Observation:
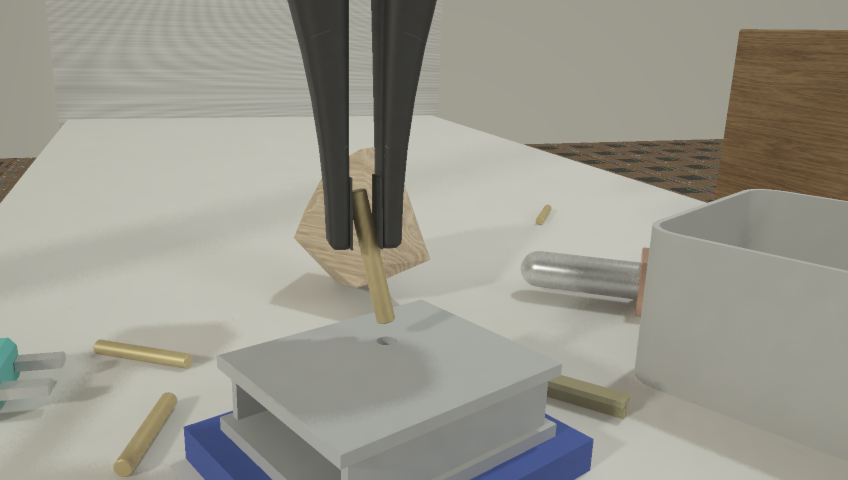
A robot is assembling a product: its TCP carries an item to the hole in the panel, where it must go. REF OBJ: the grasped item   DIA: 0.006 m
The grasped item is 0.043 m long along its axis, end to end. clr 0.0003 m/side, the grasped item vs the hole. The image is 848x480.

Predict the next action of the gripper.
Tilt the item's top 13° right and 5° toward the camera, pivoting on its tip. Then guide it straight in.
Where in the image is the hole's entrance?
(386, 340)
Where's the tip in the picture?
(386, 321)
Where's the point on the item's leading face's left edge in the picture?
(378, 322)
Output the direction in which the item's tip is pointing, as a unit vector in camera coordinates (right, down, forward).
[0.20, 0.96, 0.19]
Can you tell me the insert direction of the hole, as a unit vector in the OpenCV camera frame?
[-0.03, 0.96, 0.28]
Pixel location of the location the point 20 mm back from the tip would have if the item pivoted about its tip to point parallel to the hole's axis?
(387, 261)
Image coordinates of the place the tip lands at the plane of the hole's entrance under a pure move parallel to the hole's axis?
(385, 340)
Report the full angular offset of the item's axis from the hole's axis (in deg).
14°
